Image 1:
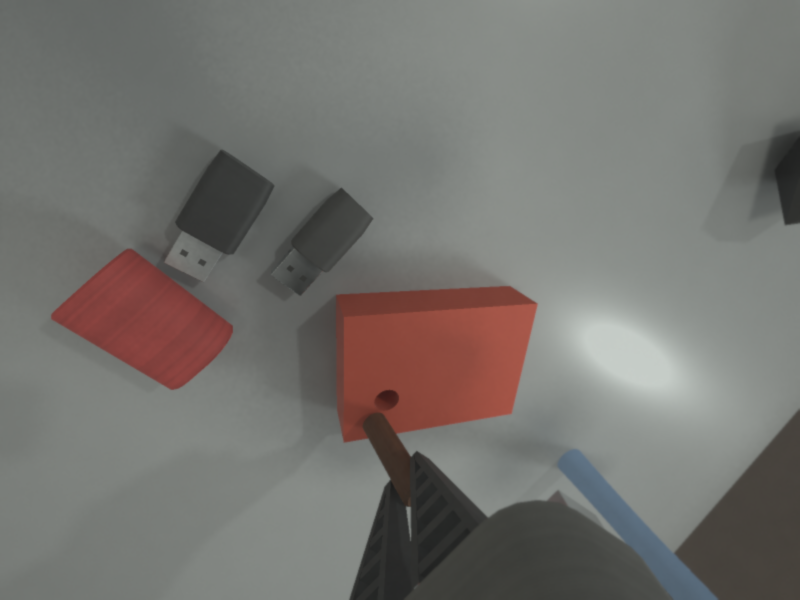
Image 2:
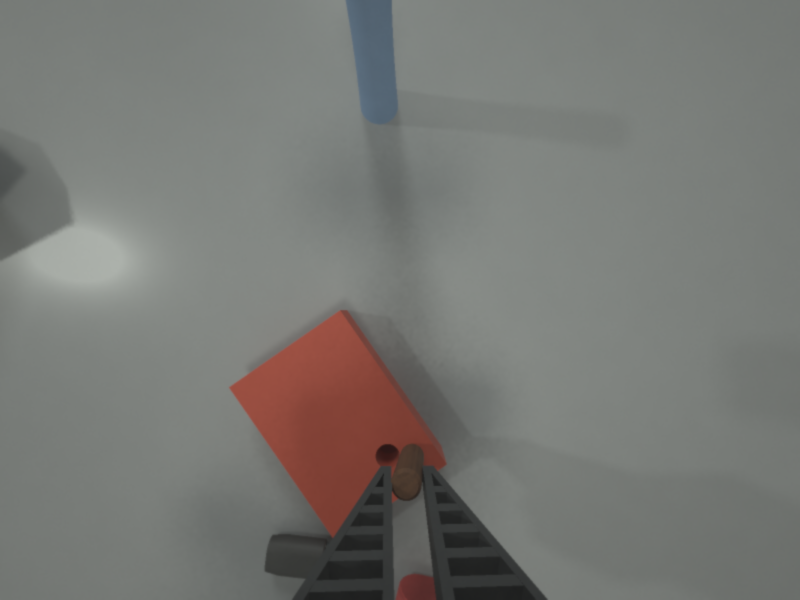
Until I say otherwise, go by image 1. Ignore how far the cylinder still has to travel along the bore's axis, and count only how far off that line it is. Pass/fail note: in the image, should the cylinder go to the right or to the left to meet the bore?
To the right
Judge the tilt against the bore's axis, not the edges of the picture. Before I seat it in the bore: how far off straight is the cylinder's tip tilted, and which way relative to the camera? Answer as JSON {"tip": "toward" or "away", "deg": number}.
{"tip": "toward", "deg": 4}
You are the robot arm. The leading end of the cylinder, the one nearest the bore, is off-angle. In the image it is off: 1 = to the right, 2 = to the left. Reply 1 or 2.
2
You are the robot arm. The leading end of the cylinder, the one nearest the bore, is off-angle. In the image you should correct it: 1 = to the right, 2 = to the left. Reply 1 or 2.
1
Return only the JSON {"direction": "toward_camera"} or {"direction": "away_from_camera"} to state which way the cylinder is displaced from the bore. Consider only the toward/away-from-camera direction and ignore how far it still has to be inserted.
{"direction": "away_from_camera"}
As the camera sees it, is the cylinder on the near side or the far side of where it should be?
the far side
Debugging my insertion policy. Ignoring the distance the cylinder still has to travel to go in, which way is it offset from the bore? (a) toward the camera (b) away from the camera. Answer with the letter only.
b
